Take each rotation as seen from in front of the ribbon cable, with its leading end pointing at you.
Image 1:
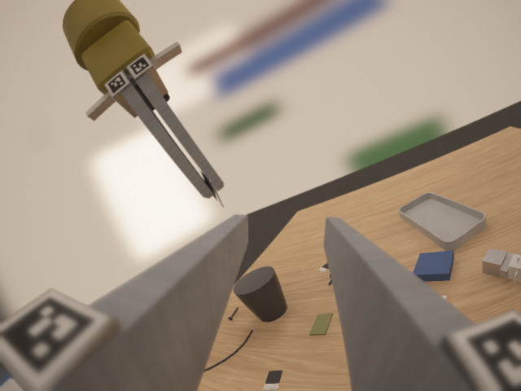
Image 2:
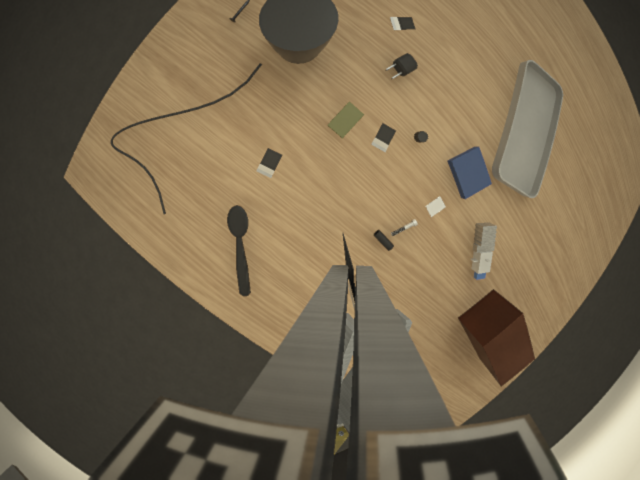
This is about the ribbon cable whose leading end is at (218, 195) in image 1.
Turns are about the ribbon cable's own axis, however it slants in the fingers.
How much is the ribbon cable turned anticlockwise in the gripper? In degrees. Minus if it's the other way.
-13
